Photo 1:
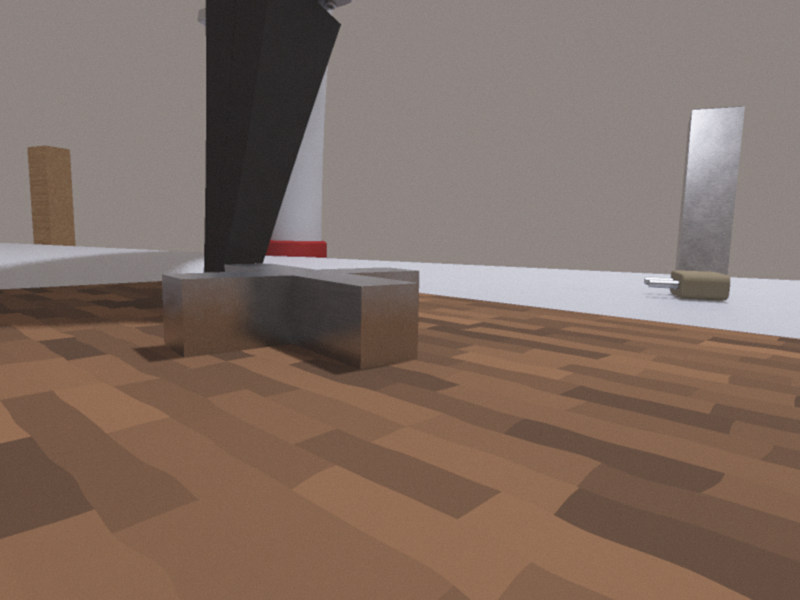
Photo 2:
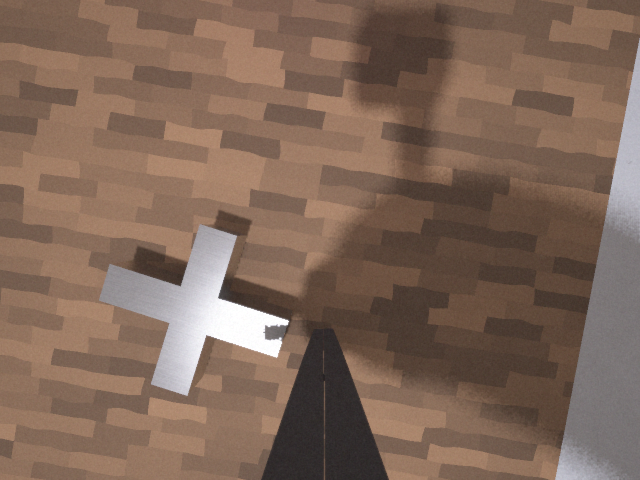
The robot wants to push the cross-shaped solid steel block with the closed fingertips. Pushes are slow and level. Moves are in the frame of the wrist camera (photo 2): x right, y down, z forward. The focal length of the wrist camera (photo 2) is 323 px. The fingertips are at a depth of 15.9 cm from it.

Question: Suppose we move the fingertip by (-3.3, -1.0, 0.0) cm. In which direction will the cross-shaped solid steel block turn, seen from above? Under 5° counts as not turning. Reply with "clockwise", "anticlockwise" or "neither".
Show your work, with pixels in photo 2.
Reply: The push goes from (323, 343) to (257, 323).
In photo 2, it goes mostly left.
The center of mass is at (201, 305).
The push's line passes through the center of mass.
Pushing left, through the center of mass, slides it with almost no turn.
Answer: neither
